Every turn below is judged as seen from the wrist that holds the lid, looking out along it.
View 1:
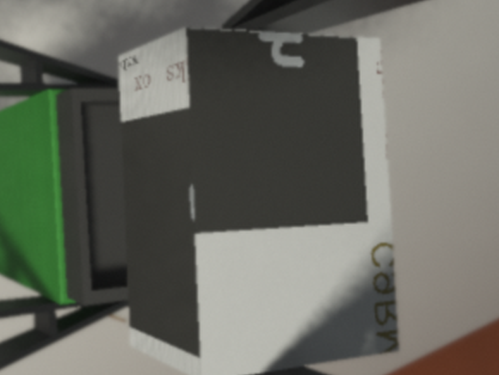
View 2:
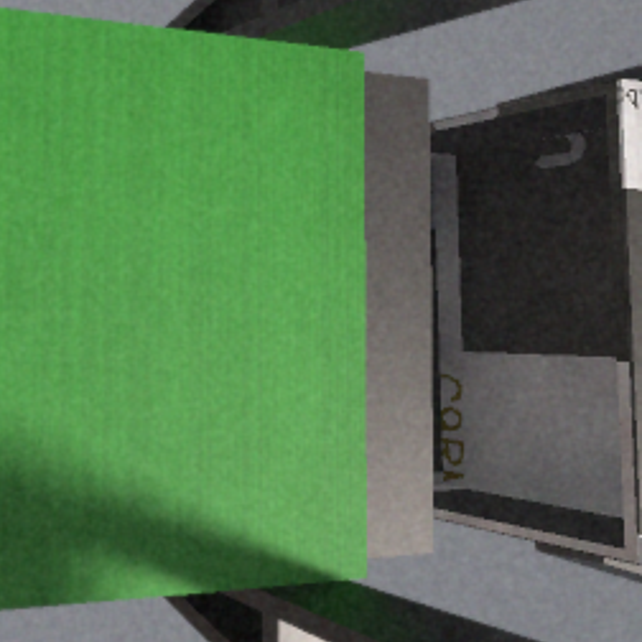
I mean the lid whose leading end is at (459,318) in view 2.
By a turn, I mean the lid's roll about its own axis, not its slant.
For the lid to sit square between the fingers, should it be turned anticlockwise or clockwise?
Clockwise
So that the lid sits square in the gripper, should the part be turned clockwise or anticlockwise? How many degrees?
Clockwise, 3 degrees
